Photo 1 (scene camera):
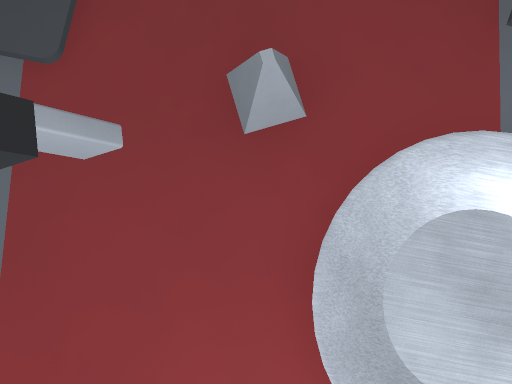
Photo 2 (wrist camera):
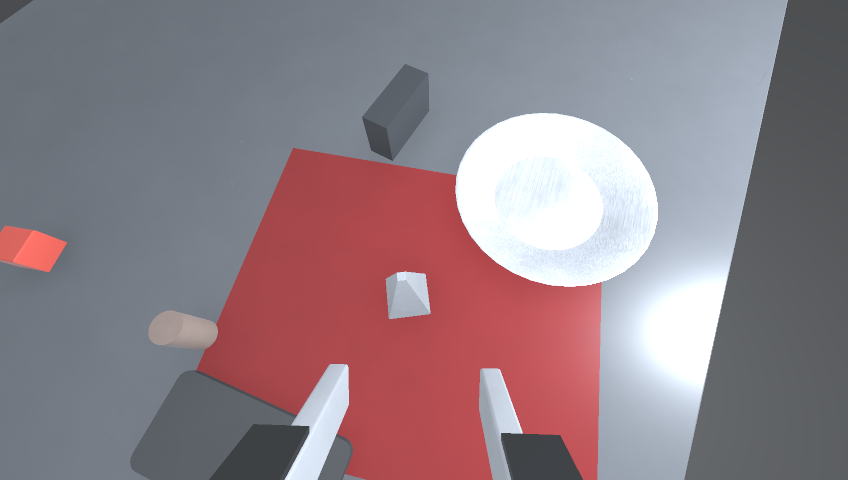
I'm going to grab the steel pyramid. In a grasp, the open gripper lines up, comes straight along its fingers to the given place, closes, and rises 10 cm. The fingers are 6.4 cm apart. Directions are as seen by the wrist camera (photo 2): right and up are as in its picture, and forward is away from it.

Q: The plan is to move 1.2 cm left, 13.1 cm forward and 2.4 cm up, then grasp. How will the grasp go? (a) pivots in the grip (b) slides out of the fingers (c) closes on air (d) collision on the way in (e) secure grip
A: e

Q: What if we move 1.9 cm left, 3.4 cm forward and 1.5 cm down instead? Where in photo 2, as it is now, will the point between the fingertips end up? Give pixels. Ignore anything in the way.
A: (383, 388)

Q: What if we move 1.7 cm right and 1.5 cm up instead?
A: (448, 357)
